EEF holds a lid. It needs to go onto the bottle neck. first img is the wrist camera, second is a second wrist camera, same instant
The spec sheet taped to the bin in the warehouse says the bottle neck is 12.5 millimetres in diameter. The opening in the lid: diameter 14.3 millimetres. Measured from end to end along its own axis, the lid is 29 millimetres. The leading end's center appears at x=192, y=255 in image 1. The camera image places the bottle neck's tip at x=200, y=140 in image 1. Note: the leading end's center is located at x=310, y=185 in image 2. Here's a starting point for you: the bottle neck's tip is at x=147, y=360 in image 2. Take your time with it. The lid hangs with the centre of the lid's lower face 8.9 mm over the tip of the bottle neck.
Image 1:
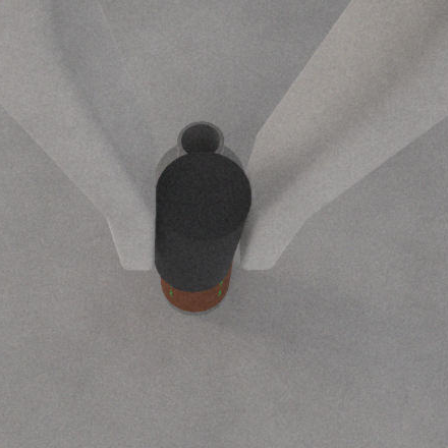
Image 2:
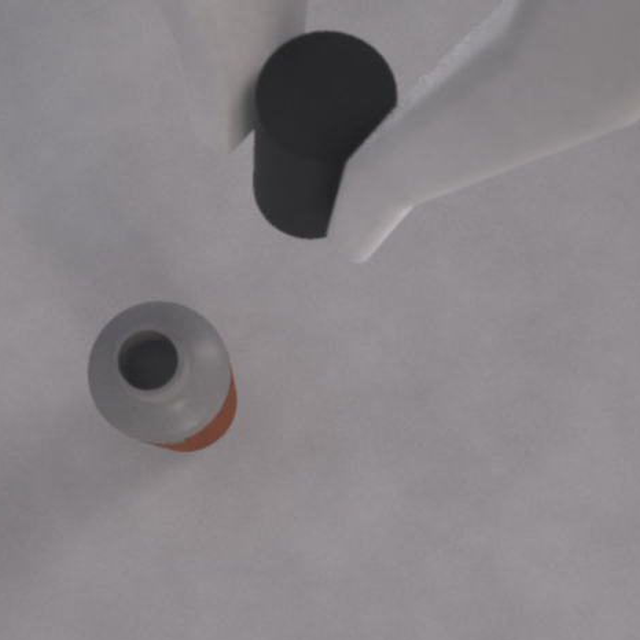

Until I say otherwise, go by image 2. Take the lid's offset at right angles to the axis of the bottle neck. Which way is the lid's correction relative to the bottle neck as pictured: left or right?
Left
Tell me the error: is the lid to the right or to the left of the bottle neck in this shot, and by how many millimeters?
To the right, 27 millimeters
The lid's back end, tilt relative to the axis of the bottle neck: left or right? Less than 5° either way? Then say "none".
none
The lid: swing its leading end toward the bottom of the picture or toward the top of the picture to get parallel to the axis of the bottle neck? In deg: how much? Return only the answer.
6° up
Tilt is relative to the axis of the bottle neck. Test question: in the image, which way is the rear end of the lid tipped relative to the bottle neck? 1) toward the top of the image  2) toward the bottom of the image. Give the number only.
1
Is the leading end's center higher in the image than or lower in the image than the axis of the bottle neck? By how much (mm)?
27 mm higher
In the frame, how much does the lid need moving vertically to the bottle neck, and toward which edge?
27 mm, toward the bottom edge
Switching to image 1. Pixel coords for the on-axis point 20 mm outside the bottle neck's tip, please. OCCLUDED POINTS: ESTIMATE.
x=202, y=85
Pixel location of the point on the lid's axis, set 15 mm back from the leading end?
x=197, y=227
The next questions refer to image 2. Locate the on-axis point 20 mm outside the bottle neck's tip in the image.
x=132, y=343
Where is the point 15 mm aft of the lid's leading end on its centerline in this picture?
x=317, y=143
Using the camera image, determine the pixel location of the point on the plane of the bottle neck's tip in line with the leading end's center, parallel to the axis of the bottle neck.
x=307, y=201
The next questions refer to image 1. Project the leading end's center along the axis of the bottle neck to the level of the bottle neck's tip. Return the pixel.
x=192, y=272
